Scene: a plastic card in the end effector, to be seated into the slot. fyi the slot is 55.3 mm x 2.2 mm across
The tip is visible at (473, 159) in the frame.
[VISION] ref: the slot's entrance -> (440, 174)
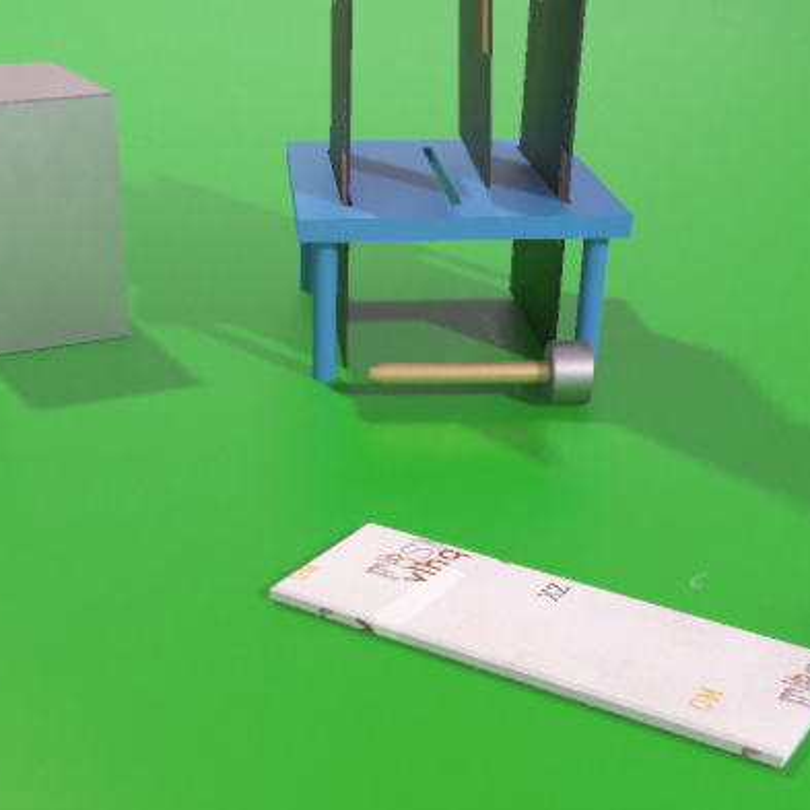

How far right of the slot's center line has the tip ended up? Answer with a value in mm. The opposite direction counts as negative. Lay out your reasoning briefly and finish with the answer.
Tip at (473, 159), slot at (440, 174)
Gap along the axis ≈ 3.0 mm
Pushed straight in, it lands at (472, 173)
Its miss has a component of 31.7 px right
Scale that way ≈ 4.6 px/mm
Offset = 31.7 / 4.6 = 6.9 mm
So: 6.9

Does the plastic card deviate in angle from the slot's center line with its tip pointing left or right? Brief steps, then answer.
Tip at (473, 159)
20 mm back along its center line: (473, 62)
If it were straight, that would be at (478, 61)
The difference has a component of 4.9 px left
At about 4.78 px/mm, that's 4.9 / 4.78 = 1.0 mm
Its top leans asin(1.0 / 20) = 3° that way, so its tip points right
So: Right

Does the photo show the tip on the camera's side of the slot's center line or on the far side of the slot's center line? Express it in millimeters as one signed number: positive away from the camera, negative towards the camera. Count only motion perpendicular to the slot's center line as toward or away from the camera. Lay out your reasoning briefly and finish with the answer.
Tip at (473, 159), slot at (440, 174)
Gap along the axis ≈ 3.0 mm
Pushed straight in, it lands at (472, 173)
Its miss has a component of 1.0 px away from the camera
Scale that way ≈ 1.02 px/mm
Offset = 1.0 / 1.02 = 1.0 mm
So: 1.0

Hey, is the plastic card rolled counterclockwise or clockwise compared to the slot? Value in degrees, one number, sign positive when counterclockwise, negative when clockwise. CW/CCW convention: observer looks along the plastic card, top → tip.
-2

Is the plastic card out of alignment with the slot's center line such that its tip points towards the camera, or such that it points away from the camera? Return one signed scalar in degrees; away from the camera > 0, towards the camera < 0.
1
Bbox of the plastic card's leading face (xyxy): [458, 135, 489, 187]
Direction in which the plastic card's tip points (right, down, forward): [0.06, 0.87, 0.50]
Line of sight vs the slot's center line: 78 deg
